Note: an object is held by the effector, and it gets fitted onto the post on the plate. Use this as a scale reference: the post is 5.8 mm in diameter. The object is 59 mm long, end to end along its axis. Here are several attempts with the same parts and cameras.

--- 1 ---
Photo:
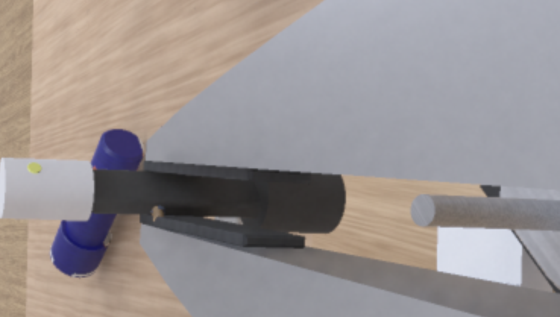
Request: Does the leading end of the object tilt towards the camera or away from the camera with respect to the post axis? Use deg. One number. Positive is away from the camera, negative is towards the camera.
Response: -6
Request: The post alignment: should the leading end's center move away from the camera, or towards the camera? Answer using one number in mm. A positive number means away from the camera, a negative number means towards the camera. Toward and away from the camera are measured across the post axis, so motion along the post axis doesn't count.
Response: -1.7
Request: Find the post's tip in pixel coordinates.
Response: (422, 210)

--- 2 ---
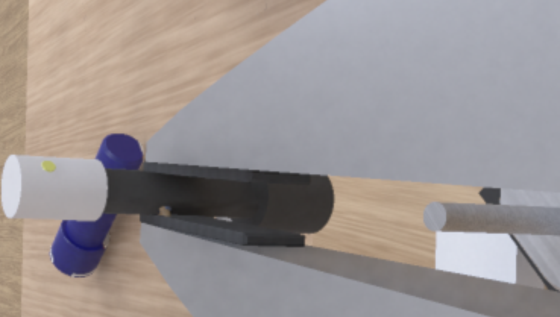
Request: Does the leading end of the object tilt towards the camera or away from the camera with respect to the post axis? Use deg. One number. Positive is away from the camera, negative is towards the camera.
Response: 3
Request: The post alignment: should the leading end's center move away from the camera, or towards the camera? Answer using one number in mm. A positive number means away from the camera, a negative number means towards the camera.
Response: 3.4
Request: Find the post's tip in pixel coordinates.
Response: (434, 216)
